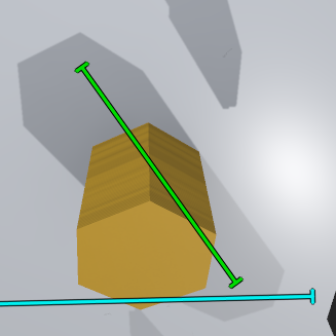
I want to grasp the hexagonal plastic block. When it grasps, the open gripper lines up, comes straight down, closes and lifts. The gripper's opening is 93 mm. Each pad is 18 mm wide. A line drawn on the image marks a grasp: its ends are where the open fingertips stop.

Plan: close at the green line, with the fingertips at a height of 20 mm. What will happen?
It's held firmly, and lifts cleanly.
